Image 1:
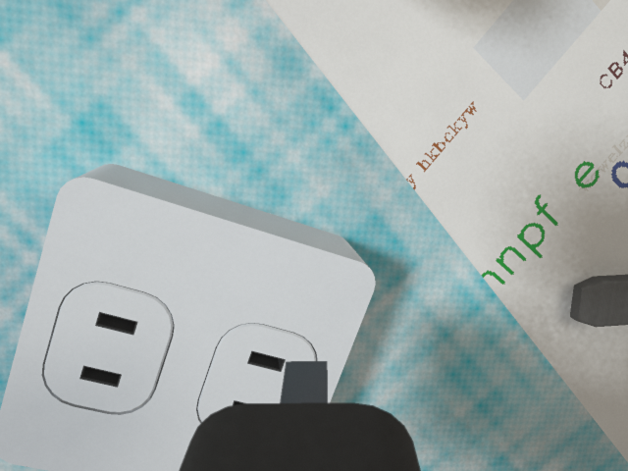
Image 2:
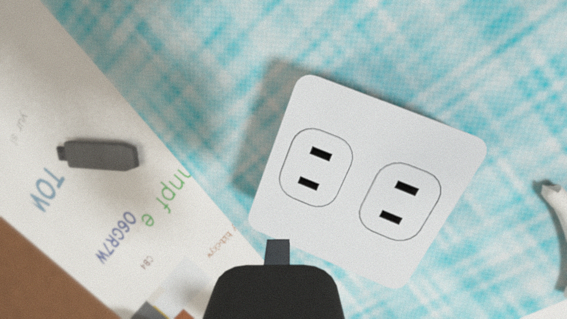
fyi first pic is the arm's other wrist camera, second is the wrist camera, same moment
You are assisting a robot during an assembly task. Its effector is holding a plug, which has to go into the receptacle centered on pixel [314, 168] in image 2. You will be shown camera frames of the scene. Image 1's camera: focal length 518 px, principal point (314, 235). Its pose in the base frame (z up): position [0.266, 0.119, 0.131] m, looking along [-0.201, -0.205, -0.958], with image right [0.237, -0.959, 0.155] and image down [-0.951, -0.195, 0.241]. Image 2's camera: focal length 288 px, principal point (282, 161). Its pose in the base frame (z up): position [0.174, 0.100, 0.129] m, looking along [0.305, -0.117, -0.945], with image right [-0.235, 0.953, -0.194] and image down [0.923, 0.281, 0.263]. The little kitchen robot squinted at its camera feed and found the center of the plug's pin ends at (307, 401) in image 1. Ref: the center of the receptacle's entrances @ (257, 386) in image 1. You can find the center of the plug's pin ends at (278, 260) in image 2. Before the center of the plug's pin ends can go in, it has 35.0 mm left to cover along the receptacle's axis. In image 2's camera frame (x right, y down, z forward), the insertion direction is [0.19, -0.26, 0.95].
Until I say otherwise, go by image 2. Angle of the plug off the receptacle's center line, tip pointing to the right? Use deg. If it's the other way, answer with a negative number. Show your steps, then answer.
Tip at (278, 260)
10 mm back along its center line: (277, 284)
If it were straight, that would be at (270, 284)
The difference has a component of 6.6 px to the right
At about 4.03 px/mm, that's 6.6 / 4.03 = 1.6 mm
Its tail end leans asin(1.6 / 10) = 9° that way, so its tip points to the left
Answer: -9
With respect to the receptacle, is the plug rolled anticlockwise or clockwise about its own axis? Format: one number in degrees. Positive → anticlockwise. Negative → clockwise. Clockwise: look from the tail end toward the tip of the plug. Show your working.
Across its tip, its midline runs from (267, 260) to (290, 260)
Matched to the receptacle, that would run from (268, 257) to (289, 264)
So it's rolled about 21° anticlockwise
Answer: 21
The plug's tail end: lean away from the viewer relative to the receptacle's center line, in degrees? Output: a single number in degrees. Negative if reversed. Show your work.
Tip at (278, 260)
10 mm back along its center line: (277, 284)
If it were straight, that would be at (270, 284)
The difference has a component of 2.0 px toward the viewer
At about 3.3 px/mm, that's 2.0 / 3.3 = 0.6 mm
Its tail end leans asin(0.6 / 10) = 3° that way, so its tip points away from the viewer
Answer: -3
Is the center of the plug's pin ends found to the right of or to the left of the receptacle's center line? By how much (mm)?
1.6 mm left
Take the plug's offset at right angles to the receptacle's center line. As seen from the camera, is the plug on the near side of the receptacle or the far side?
far
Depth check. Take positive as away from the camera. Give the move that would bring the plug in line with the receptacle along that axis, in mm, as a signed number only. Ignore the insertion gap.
-18.2
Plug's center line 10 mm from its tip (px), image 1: (305, 442)
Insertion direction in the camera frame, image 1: [-0.16, -0.24, 0.96]
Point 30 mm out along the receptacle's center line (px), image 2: (305, 199)
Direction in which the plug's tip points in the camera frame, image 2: [0.02, -0.26, 0.97]
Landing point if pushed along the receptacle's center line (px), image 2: (296, 209)
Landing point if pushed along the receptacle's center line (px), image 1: (284, 314)
